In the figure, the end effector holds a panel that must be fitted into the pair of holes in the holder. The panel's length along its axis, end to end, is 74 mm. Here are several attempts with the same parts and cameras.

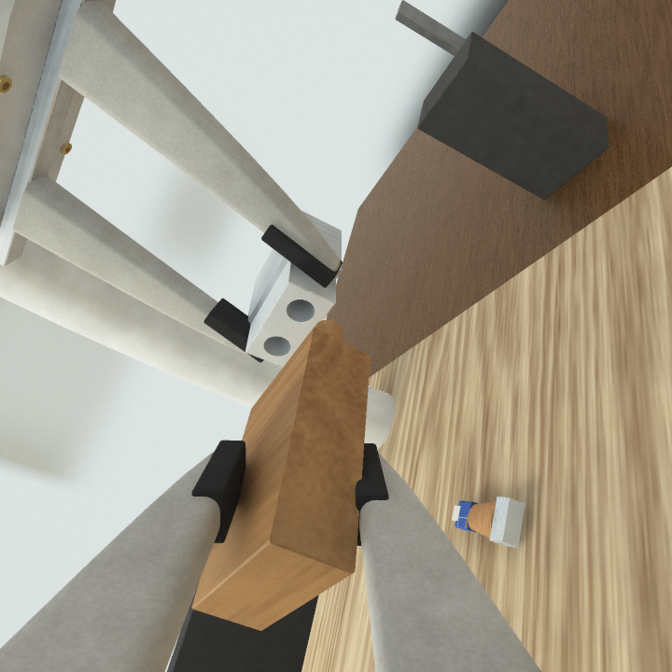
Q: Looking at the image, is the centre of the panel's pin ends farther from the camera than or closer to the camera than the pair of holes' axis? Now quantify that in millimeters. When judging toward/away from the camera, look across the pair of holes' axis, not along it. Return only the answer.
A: closer, 6.8 mm
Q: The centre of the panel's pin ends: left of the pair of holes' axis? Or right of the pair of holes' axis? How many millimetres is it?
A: right, 8.8 mm
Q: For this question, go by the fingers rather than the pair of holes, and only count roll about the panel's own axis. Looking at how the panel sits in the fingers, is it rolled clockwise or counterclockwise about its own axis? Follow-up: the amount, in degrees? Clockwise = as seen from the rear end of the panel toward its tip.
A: clockwise, 29 degrees
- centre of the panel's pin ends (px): (314, 348)
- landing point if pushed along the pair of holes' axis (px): (315, 316)

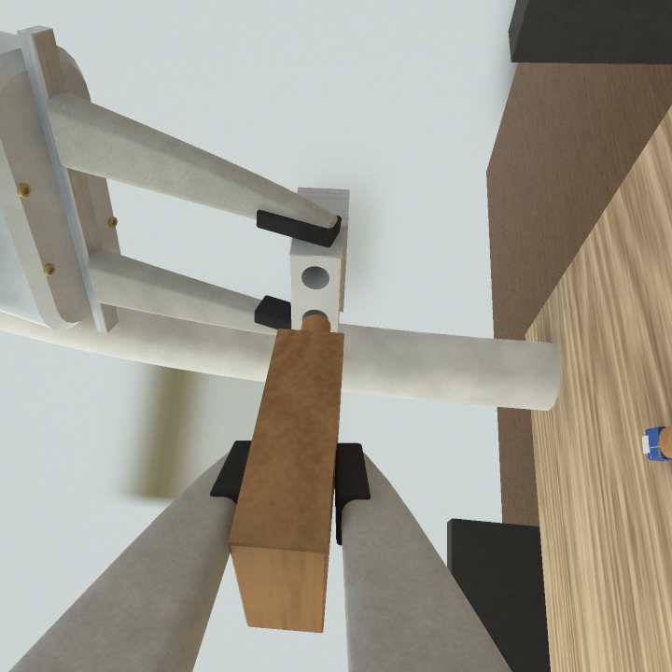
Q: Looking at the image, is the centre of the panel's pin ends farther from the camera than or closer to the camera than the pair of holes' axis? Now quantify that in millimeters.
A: closer, 0.8 mm
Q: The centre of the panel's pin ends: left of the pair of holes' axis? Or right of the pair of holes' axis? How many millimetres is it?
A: right, 2.0 mm
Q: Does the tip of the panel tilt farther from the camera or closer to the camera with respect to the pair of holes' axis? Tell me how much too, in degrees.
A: 0 degrees
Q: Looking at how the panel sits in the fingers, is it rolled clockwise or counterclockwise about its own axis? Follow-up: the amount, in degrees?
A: 0 degrees
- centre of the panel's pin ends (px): (316, 347)
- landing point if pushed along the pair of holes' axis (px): (321, 298)

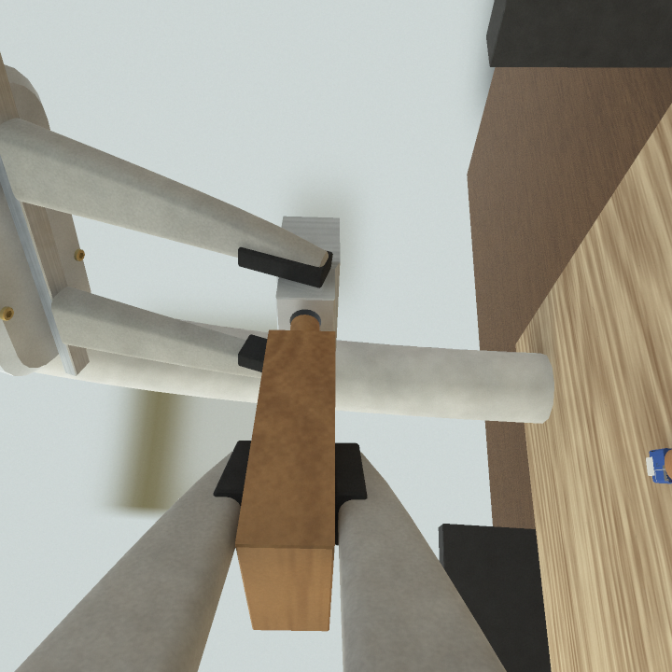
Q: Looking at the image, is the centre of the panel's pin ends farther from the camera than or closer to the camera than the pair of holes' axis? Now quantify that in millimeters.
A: 0.0 mm
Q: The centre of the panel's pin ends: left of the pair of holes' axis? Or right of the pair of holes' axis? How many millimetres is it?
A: 0.0 mm
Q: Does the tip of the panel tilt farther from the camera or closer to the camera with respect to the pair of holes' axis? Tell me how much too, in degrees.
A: 0 degrees
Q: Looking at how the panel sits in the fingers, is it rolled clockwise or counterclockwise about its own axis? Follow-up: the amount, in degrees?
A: 0 degrees
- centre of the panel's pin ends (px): (305, 347)
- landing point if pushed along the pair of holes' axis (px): (305, 344)

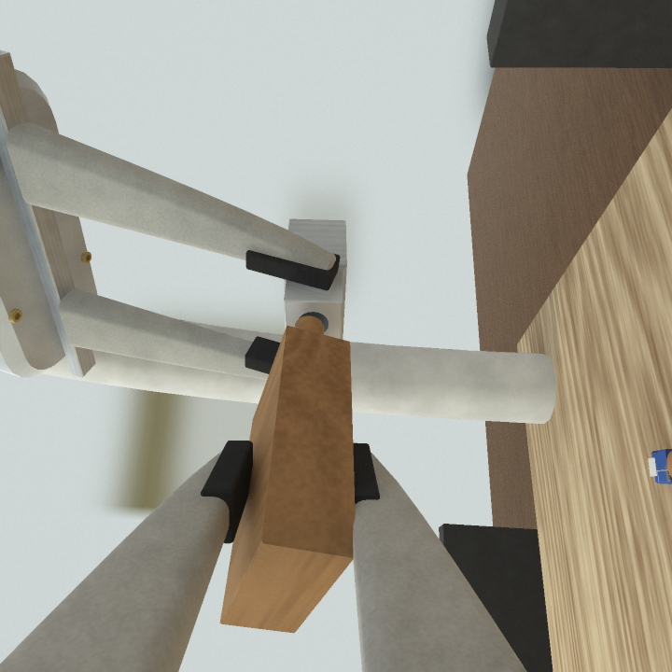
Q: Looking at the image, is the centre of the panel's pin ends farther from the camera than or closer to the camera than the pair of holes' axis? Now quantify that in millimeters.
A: closer, 1.0 mm
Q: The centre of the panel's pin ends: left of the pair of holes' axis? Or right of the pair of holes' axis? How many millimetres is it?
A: left, 3.8 mm
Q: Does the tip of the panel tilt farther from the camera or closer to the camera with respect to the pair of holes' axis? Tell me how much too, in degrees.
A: 0 degrees
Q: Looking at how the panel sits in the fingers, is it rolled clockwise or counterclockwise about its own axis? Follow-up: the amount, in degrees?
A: clockwise, 17 degrees
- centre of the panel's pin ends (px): (300, 347)
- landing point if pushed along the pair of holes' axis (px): (301, 343)

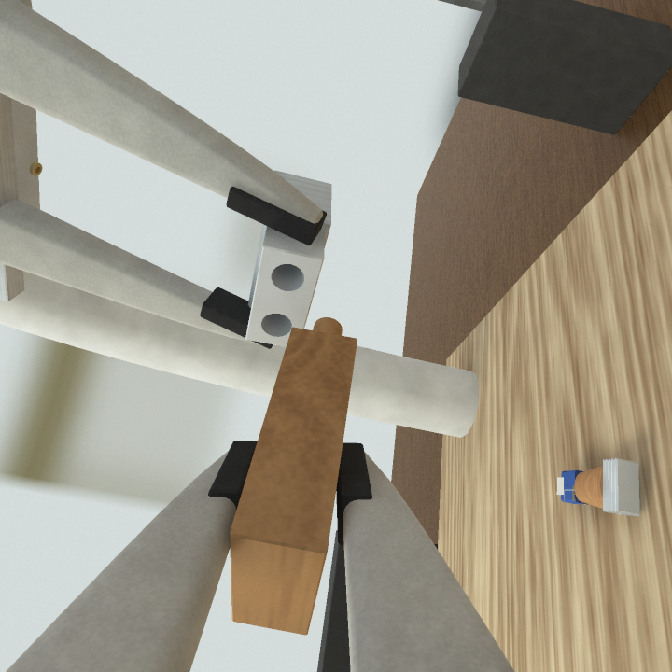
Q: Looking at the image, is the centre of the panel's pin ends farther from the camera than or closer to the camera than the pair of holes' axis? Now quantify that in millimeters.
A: farther, 13.9 mm
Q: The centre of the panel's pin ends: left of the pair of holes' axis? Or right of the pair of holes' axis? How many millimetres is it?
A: right, 14.3 mm
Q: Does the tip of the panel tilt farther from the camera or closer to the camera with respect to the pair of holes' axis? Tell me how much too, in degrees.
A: 0 degrees
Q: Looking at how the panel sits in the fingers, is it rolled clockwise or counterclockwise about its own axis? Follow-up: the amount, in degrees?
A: clockwise, 5 degrees
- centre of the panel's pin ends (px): (324, 349)
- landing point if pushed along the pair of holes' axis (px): (325, 340)

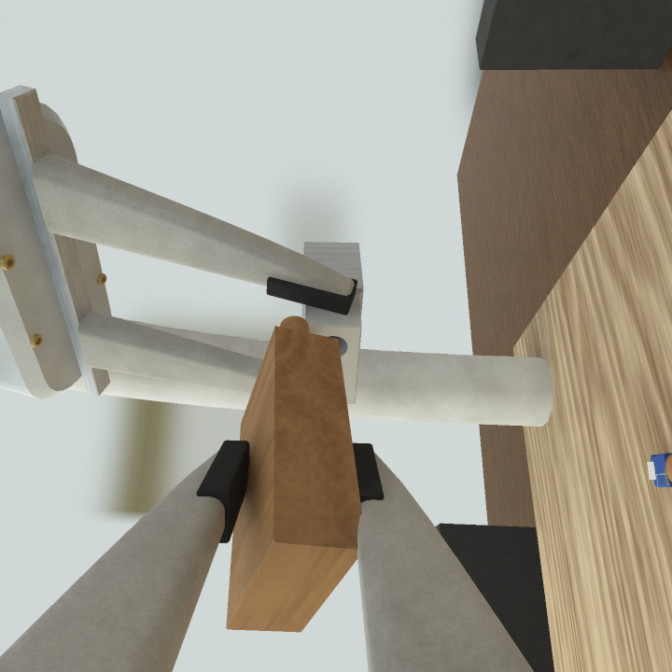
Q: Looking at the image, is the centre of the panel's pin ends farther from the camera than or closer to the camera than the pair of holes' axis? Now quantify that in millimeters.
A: closer, 9.1 mm
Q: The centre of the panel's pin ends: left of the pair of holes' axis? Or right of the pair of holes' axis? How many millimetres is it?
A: left, 14.9 mm
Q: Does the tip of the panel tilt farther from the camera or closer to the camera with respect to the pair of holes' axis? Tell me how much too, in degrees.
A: 0 degrees
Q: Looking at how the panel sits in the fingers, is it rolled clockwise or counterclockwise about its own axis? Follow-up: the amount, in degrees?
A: clockwise, 18 degrees
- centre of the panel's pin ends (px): (285, 347)
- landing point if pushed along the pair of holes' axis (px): (285, 346)

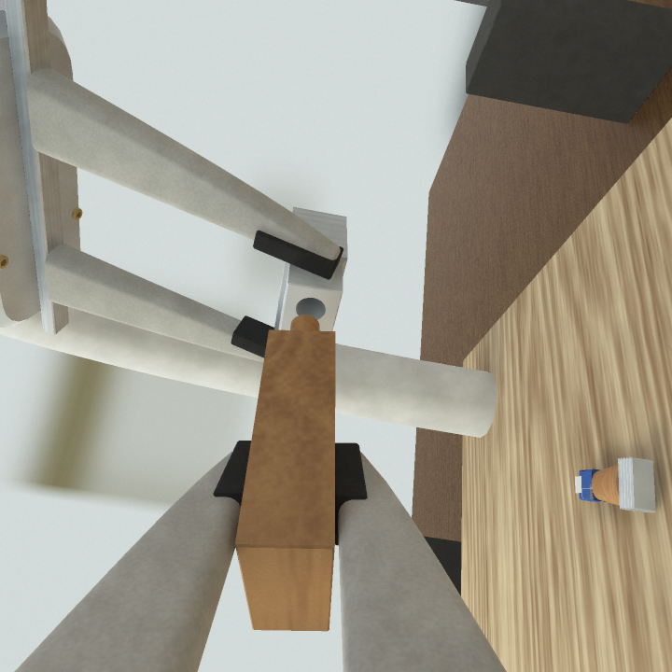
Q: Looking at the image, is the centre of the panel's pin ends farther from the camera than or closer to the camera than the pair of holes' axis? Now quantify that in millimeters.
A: closer, 2.1 mm
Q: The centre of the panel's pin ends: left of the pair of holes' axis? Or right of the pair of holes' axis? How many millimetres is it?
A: right, 0.2 mm
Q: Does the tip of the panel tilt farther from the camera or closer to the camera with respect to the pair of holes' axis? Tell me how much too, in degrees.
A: 0 degrees
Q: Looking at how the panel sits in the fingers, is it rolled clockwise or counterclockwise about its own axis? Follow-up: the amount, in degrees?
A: 0 degrees
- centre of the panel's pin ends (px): (305, 347)
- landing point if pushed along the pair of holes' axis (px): (306, 326)

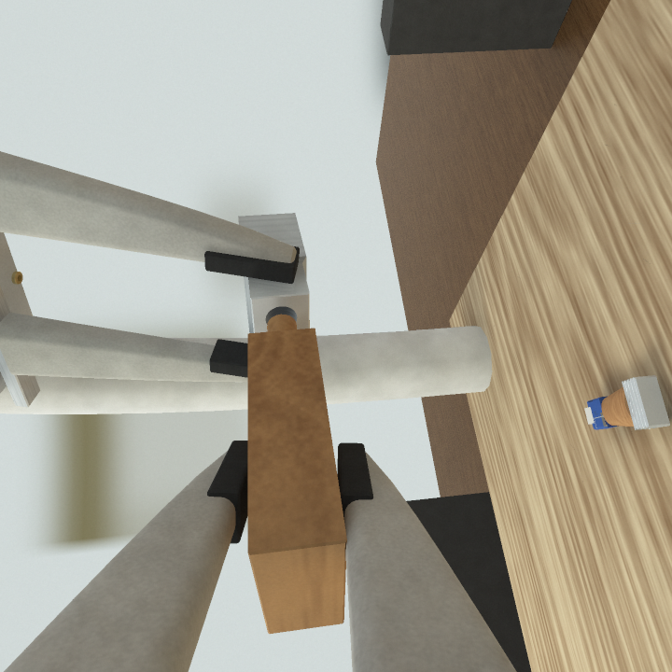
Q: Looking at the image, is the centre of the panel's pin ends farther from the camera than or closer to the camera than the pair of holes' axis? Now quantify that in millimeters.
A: closer, 0.1 mm
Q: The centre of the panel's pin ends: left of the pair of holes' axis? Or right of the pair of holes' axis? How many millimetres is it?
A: right, 0.1 mm
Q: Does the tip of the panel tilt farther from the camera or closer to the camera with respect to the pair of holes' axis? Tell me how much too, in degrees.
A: 0 degrees
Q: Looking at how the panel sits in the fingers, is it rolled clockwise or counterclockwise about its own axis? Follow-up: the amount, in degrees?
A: counterclockwise, 2 degrees
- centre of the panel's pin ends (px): (283, 346)
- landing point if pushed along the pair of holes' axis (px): (282, 341)
